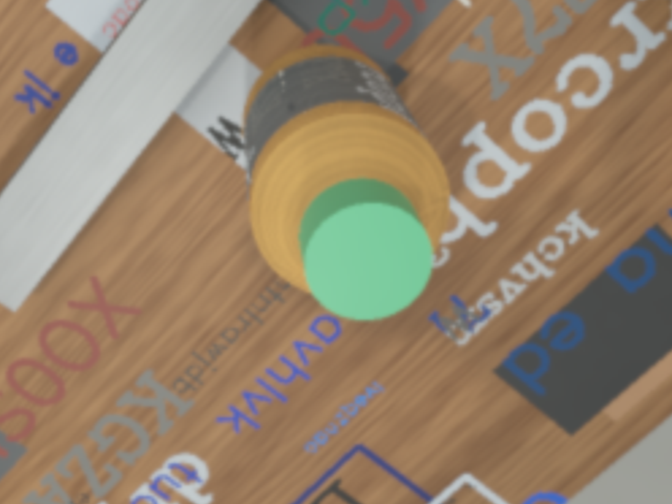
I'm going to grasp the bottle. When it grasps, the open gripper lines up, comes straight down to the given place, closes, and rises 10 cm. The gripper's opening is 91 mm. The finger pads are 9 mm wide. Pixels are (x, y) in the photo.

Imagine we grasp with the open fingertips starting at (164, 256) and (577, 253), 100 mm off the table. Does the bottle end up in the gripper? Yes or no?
Yes
